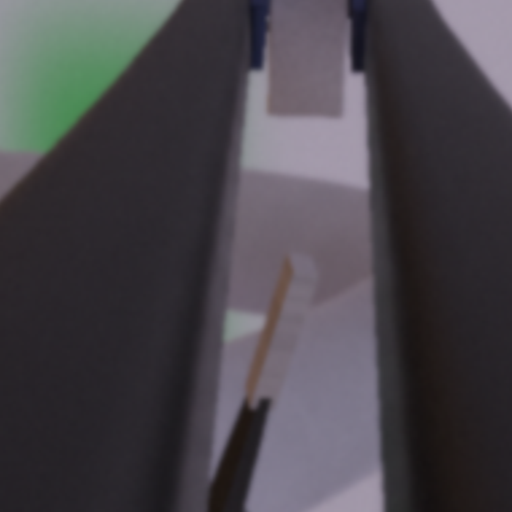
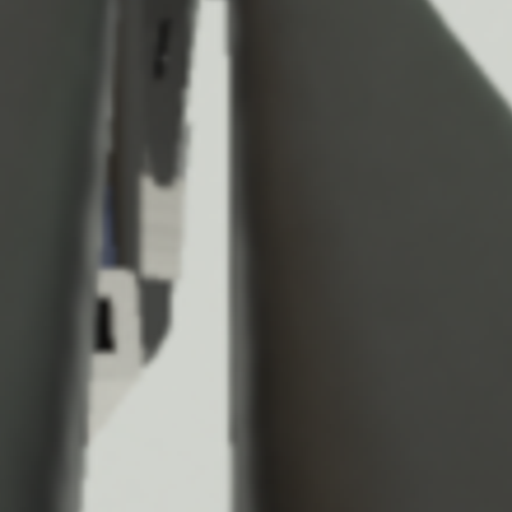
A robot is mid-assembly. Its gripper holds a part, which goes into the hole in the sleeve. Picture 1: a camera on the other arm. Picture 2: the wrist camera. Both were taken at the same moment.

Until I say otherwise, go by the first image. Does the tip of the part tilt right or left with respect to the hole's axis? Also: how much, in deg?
15° right
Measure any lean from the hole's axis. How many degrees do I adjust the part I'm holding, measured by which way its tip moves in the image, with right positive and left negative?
-15°
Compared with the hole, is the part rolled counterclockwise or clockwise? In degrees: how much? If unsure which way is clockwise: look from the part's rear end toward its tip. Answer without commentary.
11° clockwise
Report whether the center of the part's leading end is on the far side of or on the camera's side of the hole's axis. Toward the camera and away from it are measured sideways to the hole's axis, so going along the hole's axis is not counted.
far side
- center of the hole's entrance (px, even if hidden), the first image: [306, 99]
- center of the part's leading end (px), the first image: [303, 263]
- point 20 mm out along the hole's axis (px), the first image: [301, 270]
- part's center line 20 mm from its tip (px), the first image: [253, 415]
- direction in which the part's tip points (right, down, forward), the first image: [0.28, -0.91, -0.30]
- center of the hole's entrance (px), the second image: [91, 324]
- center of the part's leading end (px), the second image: [164, 252]
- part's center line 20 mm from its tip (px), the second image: [168, 134]
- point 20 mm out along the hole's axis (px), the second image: [158, 225]
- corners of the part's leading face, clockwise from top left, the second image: [148, 223], [187, 227], [180, 281], [141, 277]
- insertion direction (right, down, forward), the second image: [-0.28, 0.51, 0.81]
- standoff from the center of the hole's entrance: 20.5 mm
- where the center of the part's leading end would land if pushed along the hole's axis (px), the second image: [95, 351]
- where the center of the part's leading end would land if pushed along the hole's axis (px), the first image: [307, 90]
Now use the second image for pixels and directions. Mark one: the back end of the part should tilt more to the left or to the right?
right
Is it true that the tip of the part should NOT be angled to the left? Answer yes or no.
no
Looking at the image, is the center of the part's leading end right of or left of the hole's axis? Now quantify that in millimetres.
0.3 mm right
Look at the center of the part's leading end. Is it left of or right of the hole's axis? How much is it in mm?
0.3 mm right
